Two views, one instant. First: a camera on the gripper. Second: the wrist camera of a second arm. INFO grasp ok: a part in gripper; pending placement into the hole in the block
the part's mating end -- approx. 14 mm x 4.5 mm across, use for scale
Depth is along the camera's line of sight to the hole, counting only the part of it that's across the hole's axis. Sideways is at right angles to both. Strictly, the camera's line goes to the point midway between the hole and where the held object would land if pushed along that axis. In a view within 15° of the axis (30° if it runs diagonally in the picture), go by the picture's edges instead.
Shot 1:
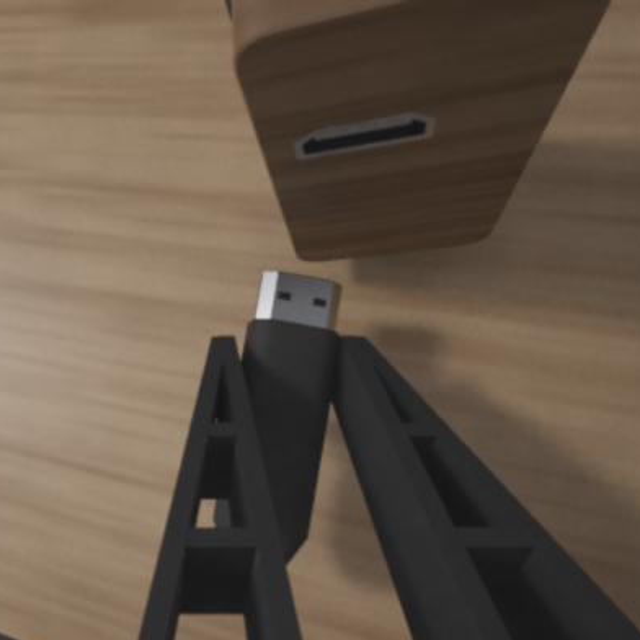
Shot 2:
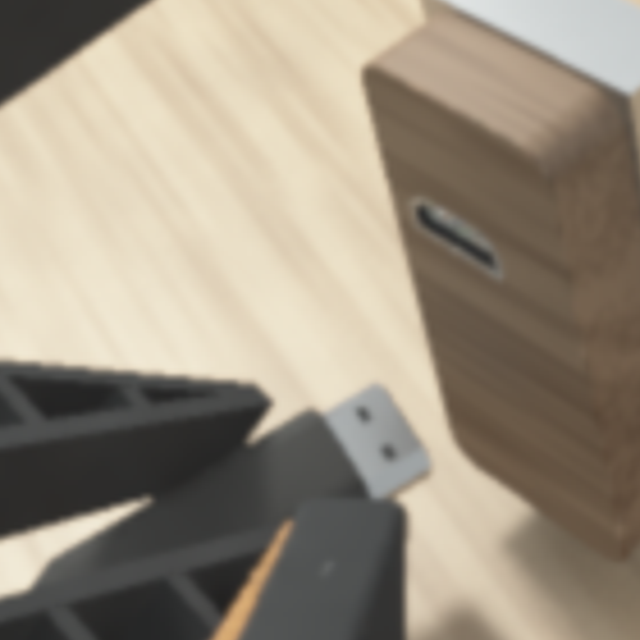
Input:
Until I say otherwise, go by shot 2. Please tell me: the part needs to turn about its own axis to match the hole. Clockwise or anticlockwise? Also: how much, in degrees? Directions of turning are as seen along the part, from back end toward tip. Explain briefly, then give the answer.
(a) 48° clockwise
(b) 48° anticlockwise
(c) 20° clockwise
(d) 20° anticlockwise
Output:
Across its tip, its midline runs from (377, 381) to (433, 466)
Matched to the hole, that would run from (379, 393) to (432, 455)
So it's rolled about 20° clockwise
So: d
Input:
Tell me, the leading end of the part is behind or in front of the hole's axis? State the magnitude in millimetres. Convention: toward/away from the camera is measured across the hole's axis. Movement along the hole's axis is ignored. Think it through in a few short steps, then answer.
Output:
Shot 2: tip at (405, 423), hole at (454, 233)
Shot 1: tip at (302, 278), hole at (362, 135)
Let g be the gap along the axis, d the offset away from shot 2's camera, and s the offset downward in shot 2
s ≈ 14.4 mm
In shot 2 it looks 19.1 mm out along the axis: 0.91 g + 0.41 d - 0.01 s = 19.1
In shot 1 it looks -11.0 mm across the axis (right is positive): -0.68 d + 0.73 s = -11.0
Solving: g = 6.9 mm, d = 31.6 mm
So: behind, 31.6 mm
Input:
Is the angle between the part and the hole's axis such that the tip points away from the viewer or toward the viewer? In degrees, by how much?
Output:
toward, 8°
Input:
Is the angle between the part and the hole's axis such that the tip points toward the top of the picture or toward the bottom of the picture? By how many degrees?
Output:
down, 9°
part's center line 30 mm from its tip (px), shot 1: (273, 446)
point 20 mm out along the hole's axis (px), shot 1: (370, 294)
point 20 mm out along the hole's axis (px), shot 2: (323, 335)
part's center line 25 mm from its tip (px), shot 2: (228, 530)
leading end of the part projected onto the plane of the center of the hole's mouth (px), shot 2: (445, 390)
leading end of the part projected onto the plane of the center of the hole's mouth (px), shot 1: (301, 240)
